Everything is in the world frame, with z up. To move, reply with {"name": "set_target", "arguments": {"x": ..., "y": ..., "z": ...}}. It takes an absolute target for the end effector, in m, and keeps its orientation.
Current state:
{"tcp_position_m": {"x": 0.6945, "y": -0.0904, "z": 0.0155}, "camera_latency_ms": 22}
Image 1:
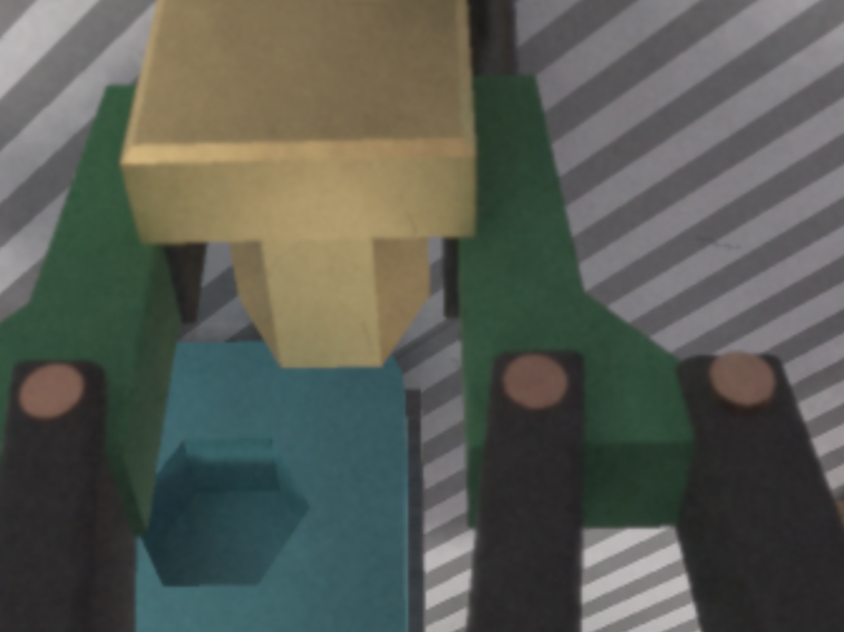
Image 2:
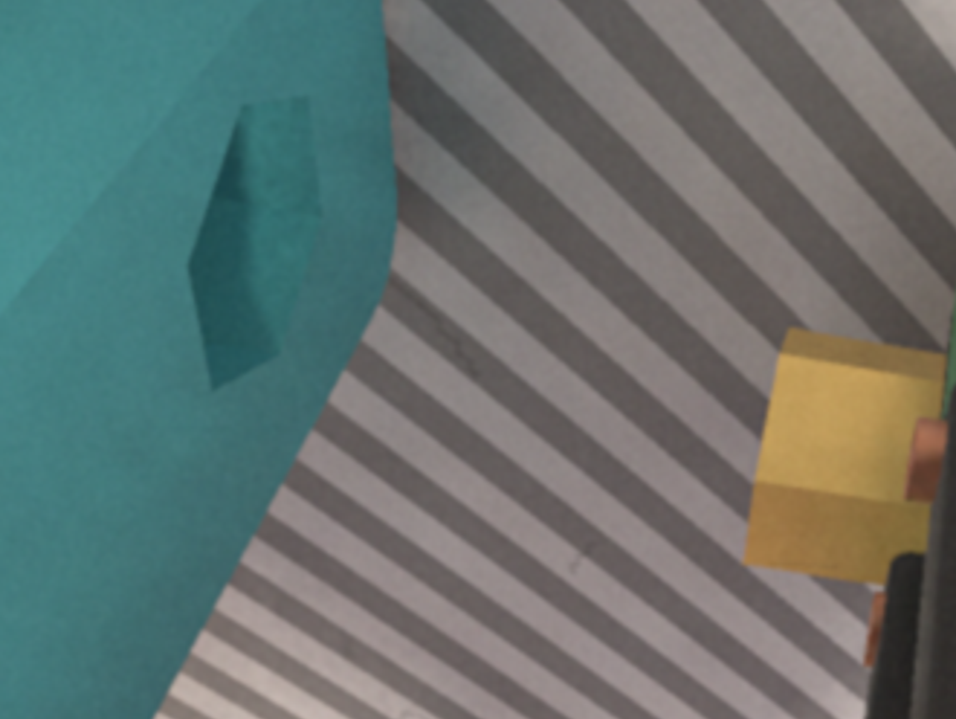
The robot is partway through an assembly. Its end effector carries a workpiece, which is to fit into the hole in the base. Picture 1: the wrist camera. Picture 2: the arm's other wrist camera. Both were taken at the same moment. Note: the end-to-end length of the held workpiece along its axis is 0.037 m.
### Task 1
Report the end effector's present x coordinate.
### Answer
0.6945 m
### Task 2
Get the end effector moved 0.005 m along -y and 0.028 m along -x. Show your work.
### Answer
Now at {"x": 0.6945, "y": -0.0904, "z": 0.0155}
Move by {"x": -0.0280, "y": -0.0050, "z": 0.0000}
x: 0.6945 - 0.0280 = 0.6665
y: -0.0904 - 0.0050 = -0.0954
z: 0.0155 + 0.0000 = 0.0155
Final answer: {"name": "set_target", "arguments": {"x": 0.6665, "y": -0.0954, "z": 0.0155}}
